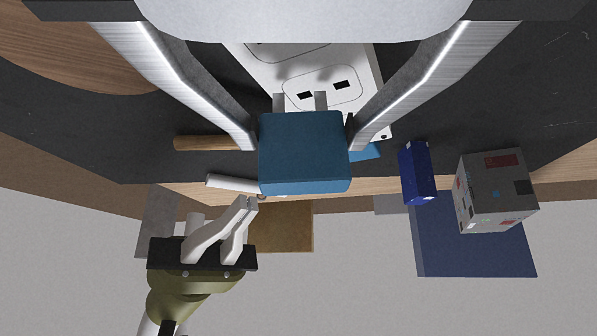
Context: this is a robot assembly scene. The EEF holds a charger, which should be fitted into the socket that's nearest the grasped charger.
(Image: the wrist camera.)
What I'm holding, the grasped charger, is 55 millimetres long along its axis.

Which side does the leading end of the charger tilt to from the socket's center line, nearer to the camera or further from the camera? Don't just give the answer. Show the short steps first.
If it were straight, the charger would be seen about 53° from end-on
It's seen about 48° from end-on
Its back end leans 53 - 48 = 5° nearer to the camera, so its leading end points further from the camera
Answer: Further

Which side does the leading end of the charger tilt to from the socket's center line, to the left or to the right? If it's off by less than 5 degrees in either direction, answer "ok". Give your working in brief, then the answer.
Leading end at [299, 93]
50 mm back along its center line: [304, 178]
If it were straight, that would be at [298, 181]
The difference has a component of 6.4 px to the right
At about 2.15 px/mm, that's 6.4 / 2.15 = 3.0 mm
Its back end leans asin(3.0 / 50) = 3° that way, so its leading end points to the left
Answer: ok

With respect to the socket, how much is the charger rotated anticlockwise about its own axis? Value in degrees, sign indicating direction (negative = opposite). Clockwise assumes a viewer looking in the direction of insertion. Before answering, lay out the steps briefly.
Across its leading end, its midline runs from [272, 94] to [325, 92]
Matched to the socket, that would run from [276, 101] to [323, 84]
So it's rolled about 24° clockwise
Answer: -24

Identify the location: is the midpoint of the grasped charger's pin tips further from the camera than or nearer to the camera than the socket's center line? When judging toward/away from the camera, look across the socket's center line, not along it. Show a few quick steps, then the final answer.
Leading end at [299, 93], socket at [322, 90]
Gap along the axis ≈ 5.9 mm
Pushed straight in, it lands at [299, 84]
Its miss has a component of 6.2 px nearer to the camera
Scale that way ≈ 1.16 px/mm
Offset = 6.2 / 1.16 = 5.3 mm
Answer: Nearer
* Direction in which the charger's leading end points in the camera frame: [-0.05, -0.89, 0.45]
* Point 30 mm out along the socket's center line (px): [324, 137]
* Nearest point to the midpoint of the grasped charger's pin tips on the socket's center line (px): [322, 99]
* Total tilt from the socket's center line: 6 degrees
